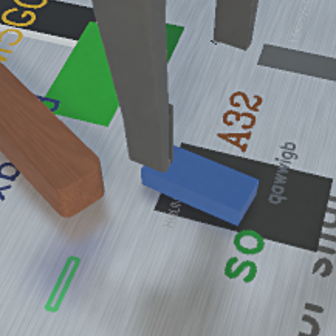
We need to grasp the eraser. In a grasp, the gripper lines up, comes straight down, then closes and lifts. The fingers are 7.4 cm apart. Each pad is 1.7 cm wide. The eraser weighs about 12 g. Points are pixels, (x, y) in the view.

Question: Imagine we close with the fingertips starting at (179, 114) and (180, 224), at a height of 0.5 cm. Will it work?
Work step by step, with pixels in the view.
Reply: Way in: clear.
The fingers overlap it by 0.7 cm from their tips.
Width at the pads: 3.4 cm
Once gripped, the pads press on it head-on.
Weight: about 12 g
Center of mass: (198, 182), 1.1 cm horizontally from the middle of where it's gripped
The pads can hold that.
Answer: Yes
